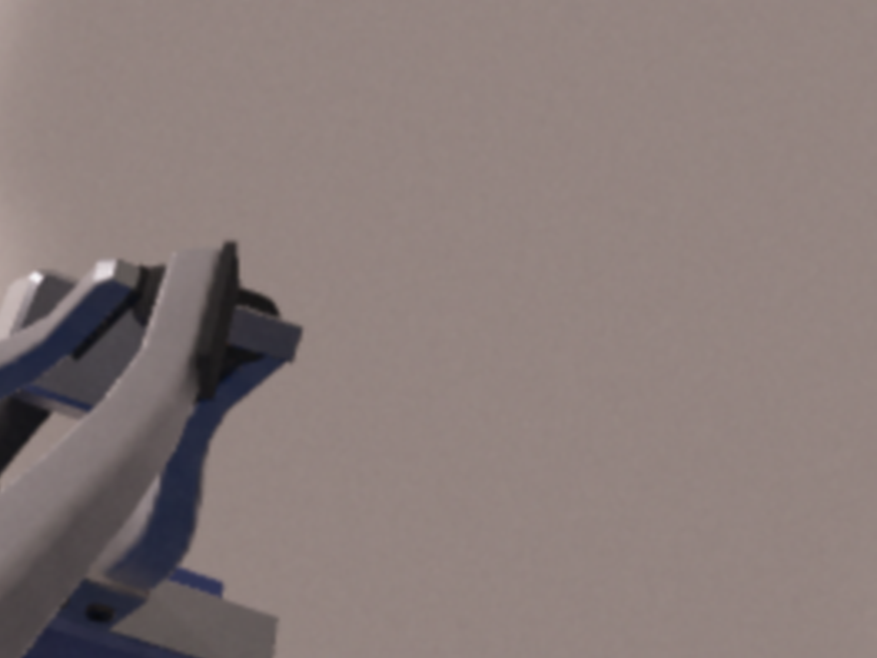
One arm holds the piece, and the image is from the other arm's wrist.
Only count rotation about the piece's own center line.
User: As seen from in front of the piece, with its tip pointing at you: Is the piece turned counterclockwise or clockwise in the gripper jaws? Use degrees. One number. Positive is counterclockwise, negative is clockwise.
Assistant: 5

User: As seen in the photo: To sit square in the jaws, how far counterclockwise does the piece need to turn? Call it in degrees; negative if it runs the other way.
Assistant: -5
